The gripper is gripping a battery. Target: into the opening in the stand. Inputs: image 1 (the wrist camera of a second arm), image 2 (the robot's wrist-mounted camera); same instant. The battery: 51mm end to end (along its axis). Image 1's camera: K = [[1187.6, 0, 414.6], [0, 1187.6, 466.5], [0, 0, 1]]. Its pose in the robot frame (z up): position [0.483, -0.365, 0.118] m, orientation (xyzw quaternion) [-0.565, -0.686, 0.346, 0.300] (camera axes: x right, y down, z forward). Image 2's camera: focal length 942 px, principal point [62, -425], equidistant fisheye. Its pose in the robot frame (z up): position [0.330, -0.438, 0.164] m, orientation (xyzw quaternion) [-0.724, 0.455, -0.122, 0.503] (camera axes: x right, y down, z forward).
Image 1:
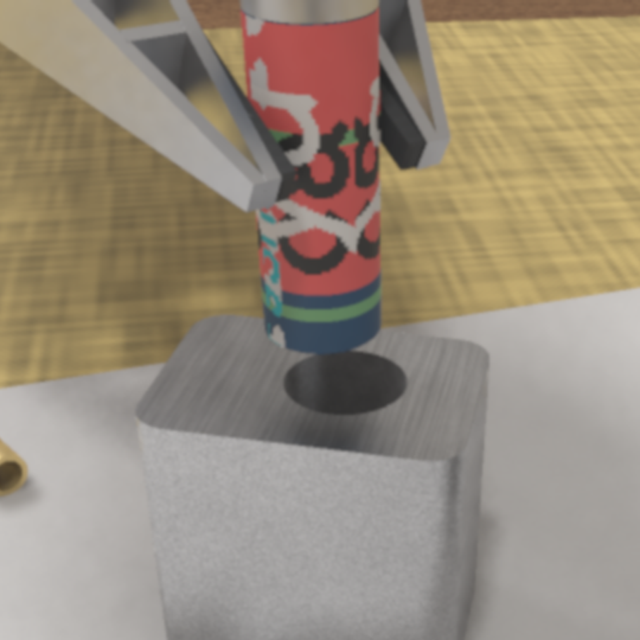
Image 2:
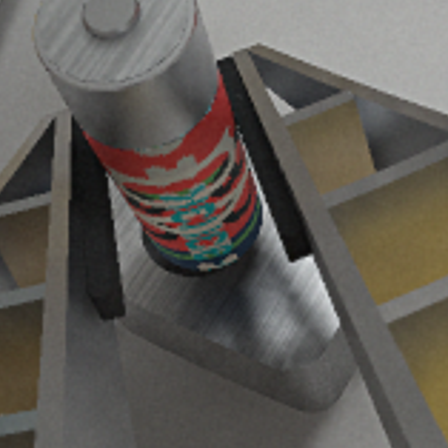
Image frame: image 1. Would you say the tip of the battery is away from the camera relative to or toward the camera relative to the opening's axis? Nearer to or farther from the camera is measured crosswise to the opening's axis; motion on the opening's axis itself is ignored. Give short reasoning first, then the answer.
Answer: Image 1: tip at [323, 326], opening at [345, 381]
Image 2: tip at [205, 219], opening at [198, 224]
Let g be the gap along the axis, d the offset away from image 1's camera, and s the offset to the right in image 1
s ≈ -2.6 mm
In image 1 it looks 6.7 mm out along the axis: 0.85 g + 0.52 d + 0.01 s = 6.7
In image 2 it looks 0.2 mm out along the axis: 0.39 g - 0.69 d + 0.61 s = 0.2
Solving: g = 7.1 mm, d = 1.4 mm
=> Away
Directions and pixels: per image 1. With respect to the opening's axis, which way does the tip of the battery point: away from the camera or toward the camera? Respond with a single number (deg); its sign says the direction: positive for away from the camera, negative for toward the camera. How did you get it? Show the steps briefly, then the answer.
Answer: If it were straight, the battery would be seen about 61° from end-on
It's seen about 61° from end-on
Its tail end leans 61 - 61 = 0°
=> 0
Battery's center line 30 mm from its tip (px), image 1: [312, 82]
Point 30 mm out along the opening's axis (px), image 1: [341, 149]
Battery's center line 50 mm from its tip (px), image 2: [112, 17]
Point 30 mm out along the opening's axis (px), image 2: [150, 133]
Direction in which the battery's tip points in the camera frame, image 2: [0.27, 0.84, 0.47]
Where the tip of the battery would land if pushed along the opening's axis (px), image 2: [214, 236]
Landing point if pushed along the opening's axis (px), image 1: [324, 376]
